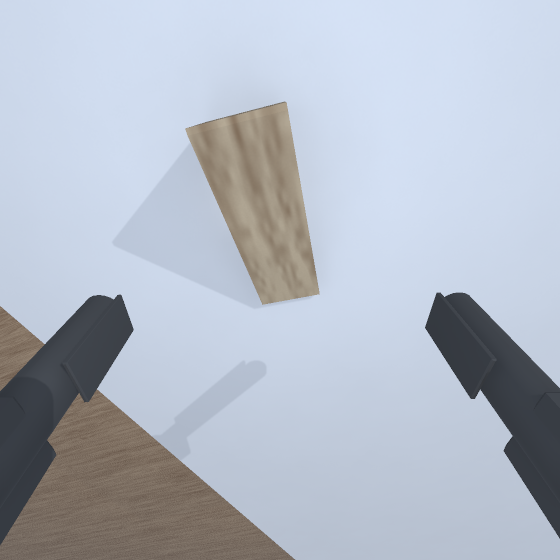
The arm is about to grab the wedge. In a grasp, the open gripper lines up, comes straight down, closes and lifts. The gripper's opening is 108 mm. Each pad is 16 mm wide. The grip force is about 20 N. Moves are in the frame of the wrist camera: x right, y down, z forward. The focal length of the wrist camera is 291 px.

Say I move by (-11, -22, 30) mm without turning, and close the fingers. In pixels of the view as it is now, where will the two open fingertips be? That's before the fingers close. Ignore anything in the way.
(138, 257) and (372, 255)

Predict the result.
It's held firmly, and lifts cleanly.

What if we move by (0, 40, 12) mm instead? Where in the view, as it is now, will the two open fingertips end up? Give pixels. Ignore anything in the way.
(144, 410) and (414, 408)

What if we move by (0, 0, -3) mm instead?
(124, 313) and (434, 311)
